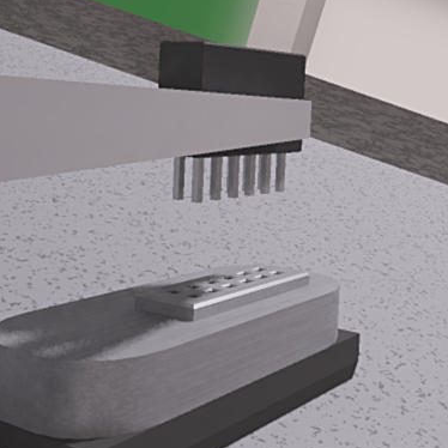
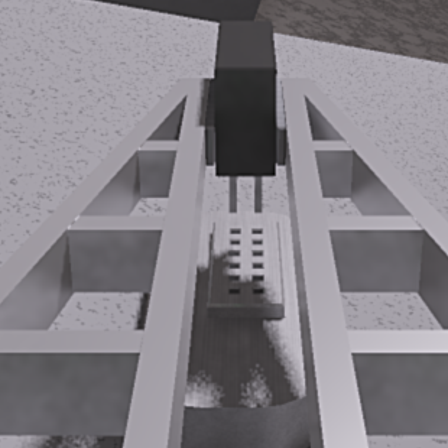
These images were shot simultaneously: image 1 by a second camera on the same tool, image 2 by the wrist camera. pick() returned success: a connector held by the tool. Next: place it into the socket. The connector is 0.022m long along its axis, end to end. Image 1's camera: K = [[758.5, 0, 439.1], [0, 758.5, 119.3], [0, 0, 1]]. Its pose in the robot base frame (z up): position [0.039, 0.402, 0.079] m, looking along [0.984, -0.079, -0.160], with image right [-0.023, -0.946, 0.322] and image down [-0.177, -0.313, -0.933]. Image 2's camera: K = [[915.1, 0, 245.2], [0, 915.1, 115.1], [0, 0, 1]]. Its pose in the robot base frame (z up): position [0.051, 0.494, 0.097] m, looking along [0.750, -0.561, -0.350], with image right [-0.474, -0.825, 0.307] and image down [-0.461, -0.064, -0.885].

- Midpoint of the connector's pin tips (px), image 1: (231, 195)
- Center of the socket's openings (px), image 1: (229, 281)
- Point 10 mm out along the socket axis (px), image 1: (232, 214)
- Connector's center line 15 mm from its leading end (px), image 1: (236, 93)
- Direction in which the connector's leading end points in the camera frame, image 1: [-0.05, 1.00, 0.02]
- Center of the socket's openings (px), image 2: (246, 259)
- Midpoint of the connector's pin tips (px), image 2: (245, 183)
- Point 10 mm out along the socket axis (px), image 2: (246, 200)
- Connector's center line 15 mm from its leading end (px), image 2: (245, 87)
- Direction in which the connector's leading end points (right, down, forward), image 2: [0.00, 0.93, 0.37]
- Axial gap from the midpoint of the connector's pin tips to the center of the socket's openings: 12.8 mm
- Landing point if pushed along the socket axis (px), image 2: (245, 259)
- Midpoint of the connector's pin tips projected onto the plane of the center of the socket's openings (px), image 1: (228, 281)
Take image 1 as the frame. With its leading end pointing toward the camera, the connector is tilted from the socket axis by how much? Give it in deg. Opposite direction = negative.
0
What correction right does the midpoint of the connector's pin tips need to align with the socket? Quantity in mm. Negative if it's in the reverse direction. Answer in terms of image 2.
0.1
